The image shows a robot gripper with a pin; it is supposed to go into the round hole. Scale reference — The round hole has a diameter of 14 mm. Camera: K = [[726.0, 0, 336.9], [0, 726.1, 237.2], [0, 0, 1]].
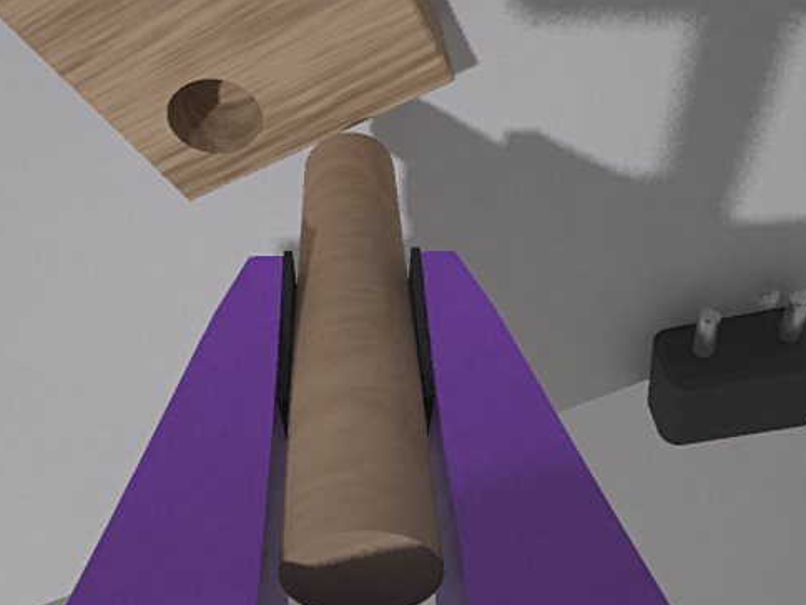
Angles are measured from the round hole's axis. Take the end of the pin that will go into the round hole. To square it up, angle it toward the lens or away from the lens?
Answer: Toward the lens
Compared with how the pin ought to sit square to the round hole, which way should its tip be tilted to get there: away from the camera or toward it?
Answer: Toward it
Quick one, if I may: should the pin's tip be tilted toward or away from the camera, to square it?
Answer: Toward
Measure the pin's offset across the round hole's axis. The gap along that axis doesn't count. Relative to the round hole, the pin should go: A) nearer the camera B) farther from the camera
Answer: A
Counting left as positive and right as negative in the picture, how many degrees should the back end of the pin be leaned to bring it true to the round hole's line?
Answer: -3°
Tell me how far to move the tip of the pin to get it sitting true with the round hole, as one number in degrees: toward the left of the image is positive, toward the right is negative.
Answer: 3°
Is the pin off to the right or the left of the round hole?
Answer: It's off to the right.
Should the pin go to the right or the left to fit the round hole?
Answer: It should go to the left.
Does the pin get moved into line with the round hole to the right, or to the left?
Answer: left
